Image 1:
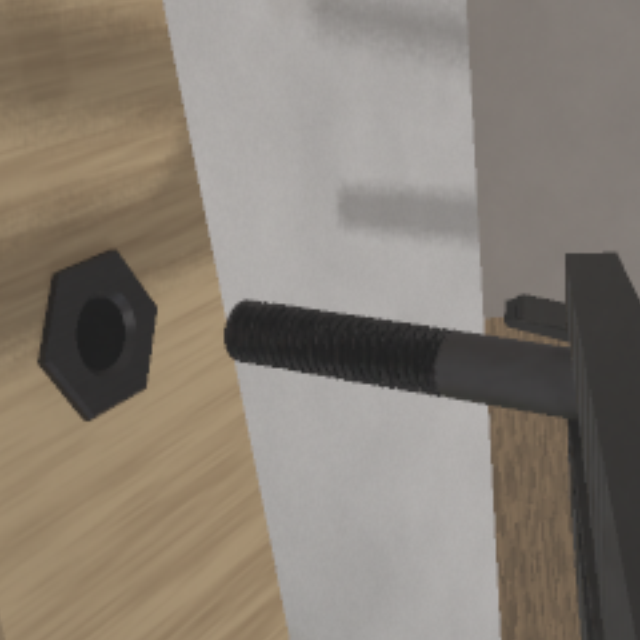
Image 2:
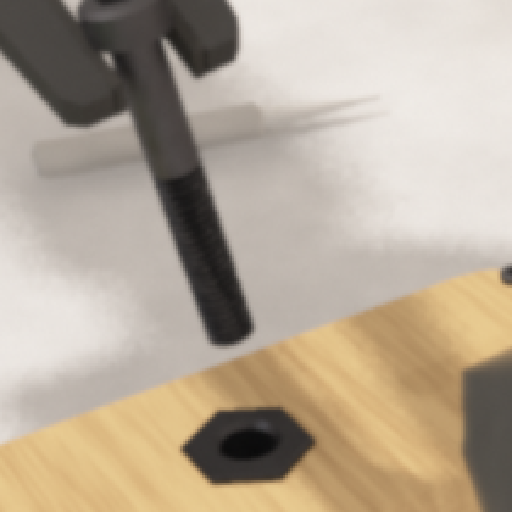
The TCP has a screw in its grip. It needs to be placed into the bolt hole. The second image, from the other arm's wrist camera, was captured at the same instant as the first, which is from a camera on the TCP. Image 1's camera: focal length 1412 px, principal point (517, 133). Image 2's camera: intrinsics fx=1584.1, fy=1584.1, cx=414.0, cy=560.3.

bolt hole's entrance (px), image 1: (107, 333)
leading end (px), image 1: (242, 330)
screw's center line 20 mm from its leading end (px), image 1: (427, 360)
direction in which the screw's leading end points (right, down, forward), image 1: [-0.89, -0.07, 0.45]
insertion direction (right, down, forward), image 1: [-0.91, 0.09, 0.41]
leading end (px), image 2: (231, 333)
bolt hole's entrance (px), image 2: (247, 440)
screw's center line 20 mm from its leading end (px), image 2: (181, 185)
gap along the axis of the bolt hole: 15.9 mm
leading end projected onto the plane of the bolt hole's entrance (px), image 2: (245, 441)
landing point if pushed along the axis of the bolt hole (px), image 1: (108, 335)

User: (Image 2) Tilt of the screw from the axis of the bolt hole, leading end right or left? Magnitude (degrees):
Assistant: right, 9°

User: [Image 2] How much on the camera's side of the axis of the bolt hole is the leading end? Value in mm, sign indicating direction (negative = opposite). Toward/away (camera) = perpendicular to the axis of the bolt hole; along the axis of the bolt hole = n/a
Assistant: 0.2
